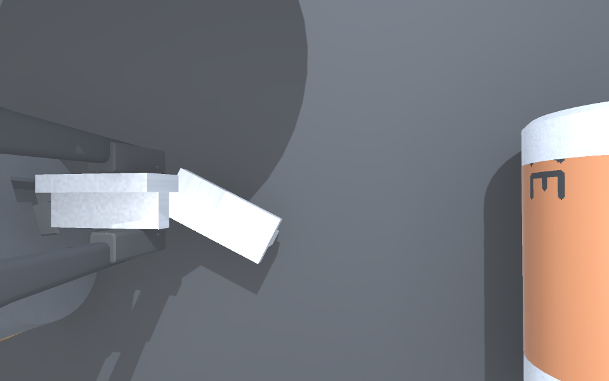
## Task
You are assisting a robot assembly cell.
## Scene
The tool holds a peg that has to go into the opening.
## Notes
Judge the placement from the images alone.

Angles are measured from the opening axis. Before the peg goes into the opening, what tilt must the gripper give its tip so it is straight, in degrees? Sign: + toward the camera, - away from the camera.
+14°
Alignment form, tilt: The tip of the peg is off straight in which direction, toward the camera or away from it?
The tip is off straight by 14° away from the camera.
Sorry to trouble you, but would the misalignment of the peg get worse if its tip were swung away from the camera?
Yes
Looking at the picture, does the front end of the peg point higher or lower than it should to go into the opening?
higher
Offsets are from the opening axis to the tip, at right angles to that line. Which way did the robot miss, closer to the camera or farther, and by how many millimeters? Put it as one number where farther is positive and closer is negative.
+2 mm
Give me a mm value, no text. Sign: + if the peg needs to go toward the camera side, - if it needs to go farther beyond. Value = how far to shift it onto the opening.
2
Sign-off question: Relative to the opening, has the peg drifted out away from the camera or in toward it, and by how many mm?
Out away from the camera, 2 mm
